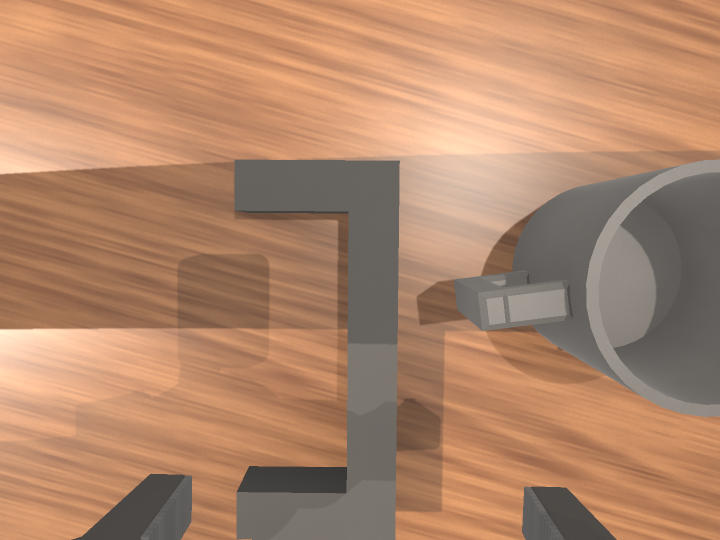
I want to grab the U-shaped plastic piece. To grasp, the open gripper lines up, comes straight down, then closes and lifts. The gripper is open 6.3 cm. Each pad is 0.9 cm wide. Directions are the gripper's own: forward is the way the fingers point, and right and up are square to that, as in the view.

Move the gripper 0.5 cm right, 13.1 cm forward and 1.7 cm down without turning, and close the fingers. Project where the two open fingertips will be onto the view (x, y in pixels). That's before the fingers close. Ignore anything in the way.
[295, 394] and [447, 399]

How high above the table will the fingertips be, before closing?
0.9 cm

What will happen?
It's held firmly, and lifts cleanly.

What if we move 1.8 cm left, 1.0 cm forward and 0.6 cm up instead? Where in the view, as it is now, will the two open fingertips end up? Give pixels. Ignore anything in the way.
[120, 443] and [423, 452]

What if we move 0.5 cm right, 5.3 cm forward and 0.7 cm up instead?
[266, 387] and [491, 394]

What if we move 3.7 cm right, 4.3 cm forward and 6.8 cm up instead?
[387, 168] and [634, 175]
